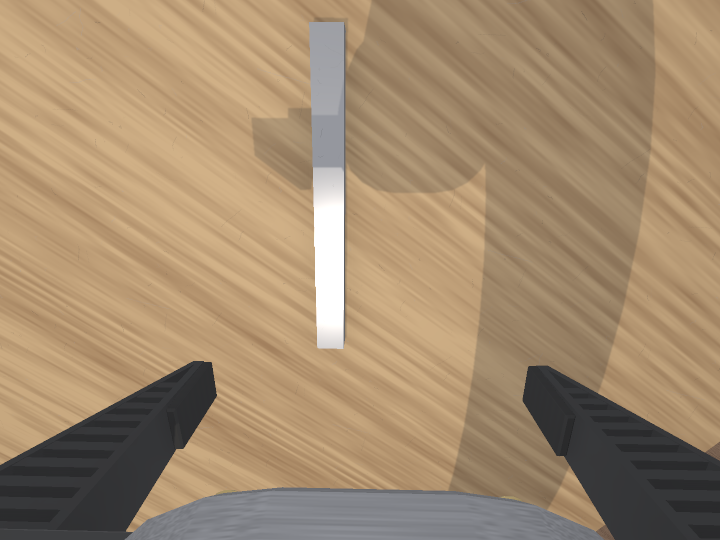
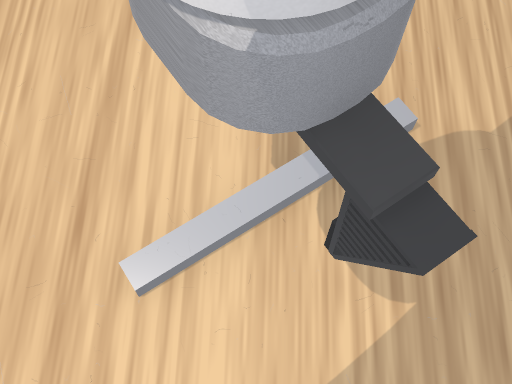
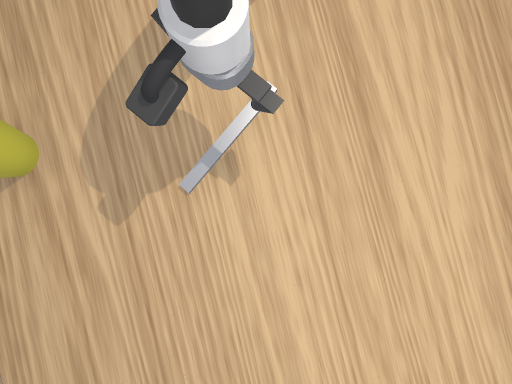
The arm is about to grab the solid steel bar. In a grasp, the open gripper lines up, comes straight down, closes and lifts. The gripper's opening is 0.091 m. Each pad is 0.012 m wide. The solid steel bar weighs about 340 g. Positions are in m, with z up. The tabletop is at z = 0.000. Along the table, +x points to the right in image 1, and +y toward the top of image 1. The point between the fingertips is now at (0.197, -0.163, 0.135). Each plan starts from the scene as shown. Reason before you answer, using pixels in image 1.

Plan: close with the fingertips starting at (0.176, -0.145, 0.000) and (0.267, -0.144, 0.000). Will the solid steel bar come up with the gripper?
Open fingertips: (337, 228) and (479, 229)
Their height above the table: 0.000 m
Way in: a finger hits the solid steel bar at (332, 241).
Answer: No

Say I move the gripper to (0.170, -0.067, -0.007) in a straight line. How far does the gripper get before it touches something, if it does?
Path of the gripper's tip: (368, 380) to (325, 97)
Height above the table: 0.135 m to -0.007 m
After 0.166 m, a finger hits the table at (247, 93).
Answer: About 0.166 m

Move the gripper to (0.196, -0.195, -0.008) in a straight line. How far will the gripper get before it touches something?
Path of the gripper's tip: (368, 380) to (367, 296)
Height above the table: 0.135 m to -0.008 m
After 0.139 m, a finger hits the table at (300, 290).
Answer: About 0.139 m
